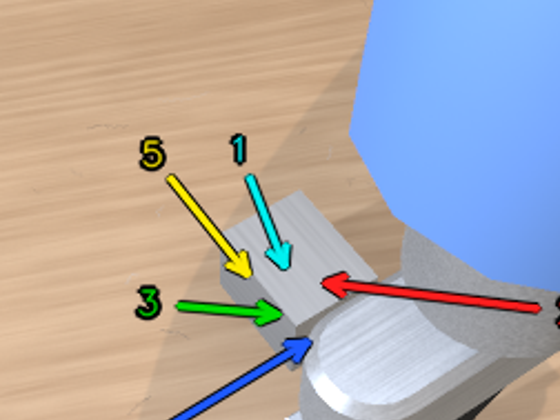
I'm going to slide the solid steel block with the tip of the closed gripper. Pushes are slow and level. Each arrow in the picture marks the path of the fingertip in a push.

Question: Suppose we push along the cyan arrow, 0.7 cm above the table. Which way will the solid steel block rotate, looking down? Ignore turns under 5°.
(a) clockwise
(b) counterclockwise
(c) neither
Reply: c
